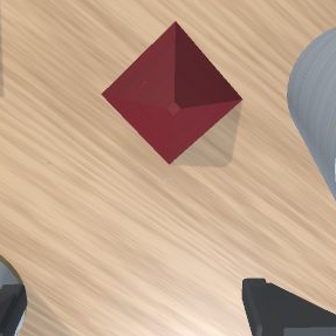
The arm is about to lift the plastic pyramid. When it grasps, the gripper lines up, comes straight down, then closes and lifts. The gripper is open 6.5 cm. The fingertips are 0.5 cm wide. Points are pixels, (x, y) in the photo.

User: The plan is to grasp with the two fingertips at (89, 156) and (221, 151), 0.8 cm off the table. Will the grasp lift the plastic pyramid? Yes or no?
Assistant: No
